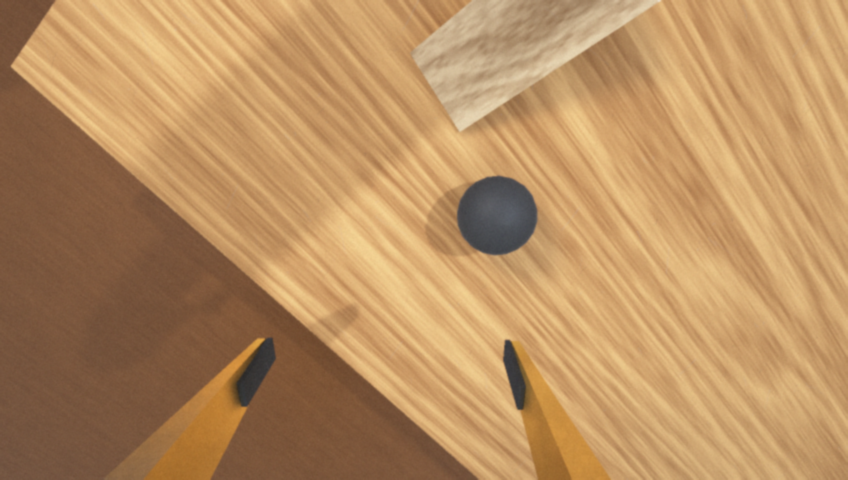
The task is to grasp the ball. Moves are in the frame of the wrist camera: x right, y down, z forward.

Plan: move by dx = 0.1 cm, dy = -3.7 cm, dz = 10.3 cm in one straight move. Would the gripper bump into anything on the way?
Yes.

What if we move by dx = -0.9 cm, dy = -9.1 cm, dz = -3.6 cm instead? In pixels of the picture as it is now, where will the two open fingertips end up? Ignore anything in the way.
[185, 37] and [496, 37]

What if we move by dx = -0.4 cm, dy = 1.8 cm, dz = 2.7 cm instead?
[291, 370] and [481, 372]

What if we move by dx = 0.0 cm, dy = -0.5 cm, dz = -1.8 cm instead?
[252, 346] and [515, 348]

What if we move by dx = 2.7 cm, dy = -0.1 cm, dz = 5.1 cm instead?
[370, 316] and [535, 318]

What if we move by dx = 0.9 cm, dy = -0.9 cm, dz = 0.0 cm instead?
[299, 323] and [527, 325]

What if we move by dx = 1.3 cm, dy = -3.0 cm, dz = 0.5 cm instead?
[314, 261] and [535, 262]

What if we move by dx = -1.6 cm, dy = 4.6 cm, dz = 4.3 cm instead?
[276, 420] and [449, 422]
